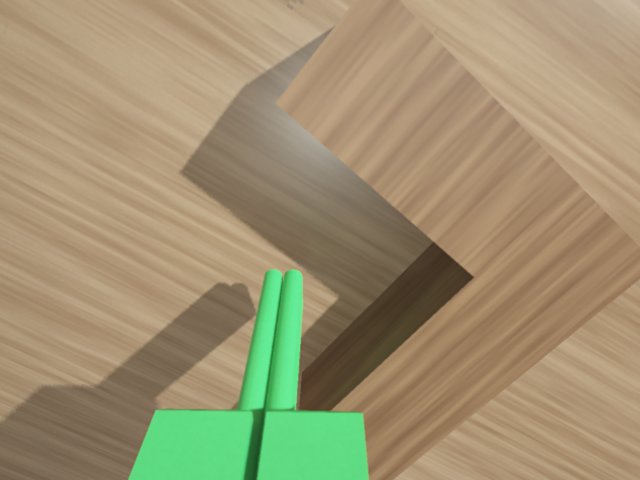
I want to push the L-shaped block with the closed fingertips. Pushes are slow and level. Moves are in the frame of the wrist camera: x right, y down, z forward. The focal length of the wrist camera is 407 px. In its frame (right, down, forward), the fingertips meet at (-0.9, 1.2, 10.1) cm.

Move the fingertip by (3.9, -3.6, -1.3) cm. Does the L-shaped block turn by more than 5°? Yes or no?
Yes

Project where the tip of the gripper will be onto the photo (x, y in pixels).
(460, 130)

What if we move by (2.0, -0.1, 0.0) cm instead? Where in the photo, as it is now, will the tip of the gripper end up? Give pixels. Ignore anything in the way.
(364, 285)
